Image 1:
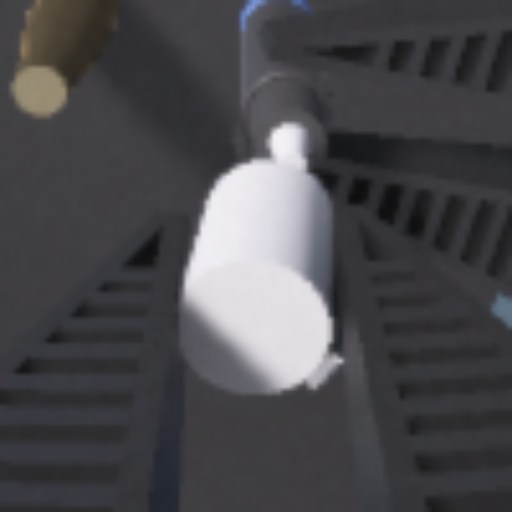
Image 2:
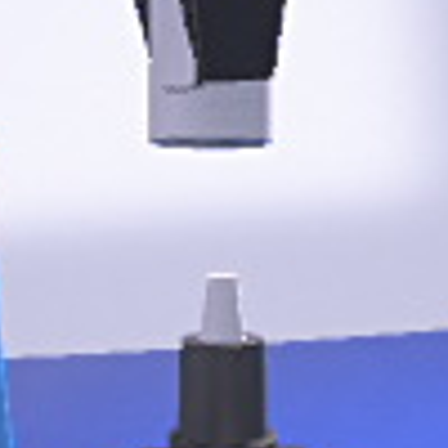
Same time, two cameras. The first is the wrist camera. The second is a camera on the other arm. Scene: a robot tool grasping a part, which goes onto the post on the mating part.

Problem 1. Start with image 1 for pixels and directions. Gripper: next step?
Swing the part's rear end 4.7° right, pivoting on its leading end. Move the part 3.7 mm right. Then guide it straight on.
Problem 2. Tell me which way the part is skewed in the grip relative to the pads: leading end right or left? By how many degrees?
Right, 4.8°
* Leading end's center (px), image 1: x=269, y=218
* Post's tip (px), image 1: x=292, y=164
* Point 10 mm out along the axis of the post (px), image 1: x=295, y=192
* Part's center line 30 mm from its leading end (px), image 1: x=251, y=328
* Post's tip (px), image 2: x=222, y=274
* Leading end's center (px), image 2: x=210, y=144
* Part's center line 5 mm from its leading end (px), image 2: x=210, y=106
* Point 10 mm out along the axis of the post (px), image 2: x=222, y=197
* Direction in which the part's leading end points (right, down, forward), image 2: [-0.01, 1.00, -0.01]
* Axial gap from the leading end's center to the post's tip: 16.8 mm
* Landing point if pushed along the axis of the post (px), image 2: x=210, y=271
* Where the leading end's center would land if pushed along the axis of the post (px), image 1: x=267, y=169
